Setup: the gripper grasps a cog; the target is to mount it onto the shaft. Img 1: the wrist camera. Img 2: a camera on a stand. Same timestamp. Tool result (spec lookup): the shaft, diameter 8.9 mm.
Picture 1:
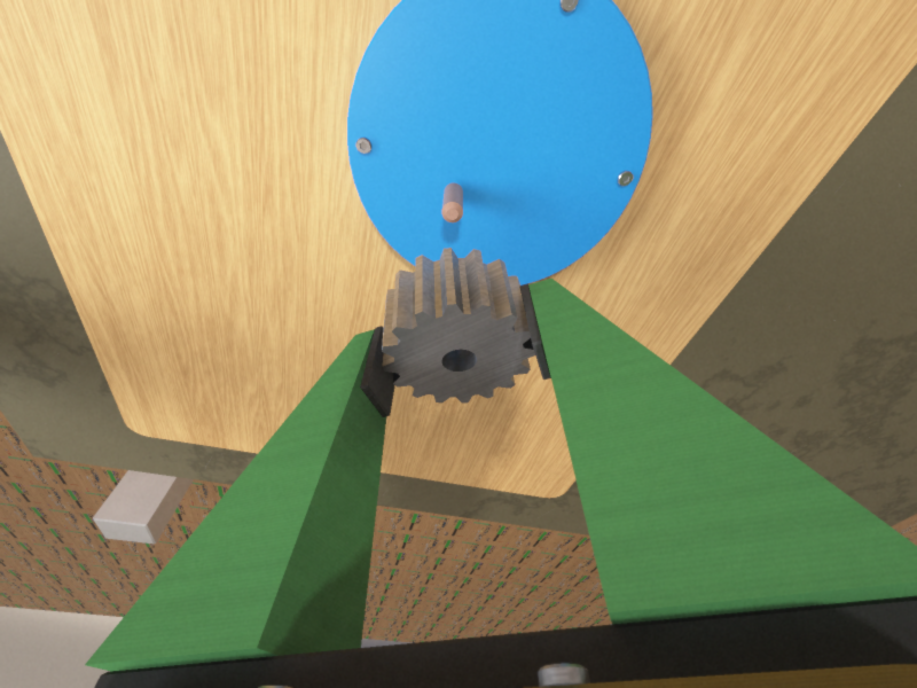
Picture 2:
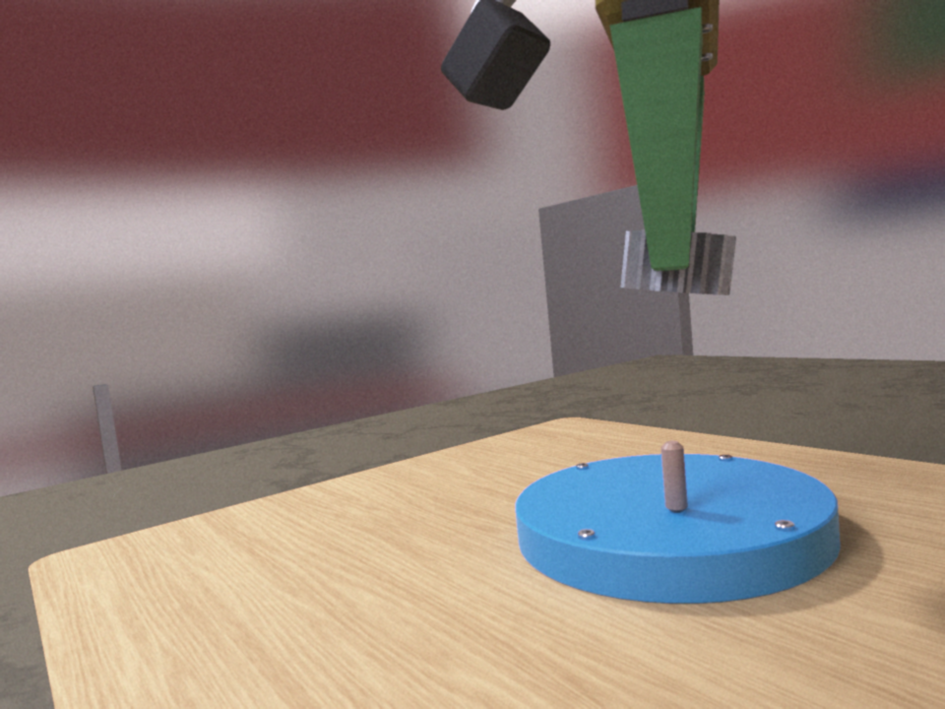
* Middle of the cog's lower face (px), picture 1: (454, 304)
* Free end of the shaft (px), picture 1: (452, 214)
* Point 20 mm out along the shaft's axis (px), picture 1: (451, 234)
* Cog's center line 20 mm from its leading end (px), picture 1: (458, 355)
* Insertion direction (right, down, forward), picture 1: [0.01, -0.63, 0.77]
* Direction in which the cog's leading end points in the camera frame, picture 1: [-0.06, -0.75, 0.66]
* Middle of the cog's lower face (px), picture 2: (674, 291)
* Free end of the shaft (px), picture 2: (671, 442)
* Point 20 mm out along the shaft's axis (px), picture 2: (668, 393)
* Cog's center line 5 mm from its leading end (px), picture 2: (675, 278)
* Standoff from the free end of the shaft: 60.6 mm
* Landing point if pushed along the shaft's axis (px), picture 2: (685, 441)
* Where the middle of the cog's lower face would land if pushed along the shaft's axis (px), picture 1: (457, 225)
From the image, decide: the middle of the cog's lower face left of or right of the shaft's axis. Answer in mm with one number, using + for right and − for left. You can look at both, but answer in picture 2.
5.1
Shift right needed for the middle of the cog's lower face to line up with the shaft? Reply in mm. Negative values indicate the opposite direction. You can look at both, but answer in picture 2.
-5.1
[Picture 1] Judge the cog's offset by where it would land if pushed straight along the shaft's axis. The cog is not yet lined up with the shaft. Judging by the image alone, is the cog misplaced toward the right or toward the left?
Toward the right
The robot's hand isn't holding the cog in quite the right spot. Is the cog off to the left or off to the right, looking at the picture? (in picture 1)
It's off to the right.
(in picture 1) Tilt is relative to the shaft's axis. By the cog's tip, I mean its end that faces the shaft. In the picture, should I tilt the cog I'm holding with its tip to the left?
No
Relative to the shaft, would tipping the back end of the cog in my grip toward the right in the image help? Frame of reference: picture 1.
No
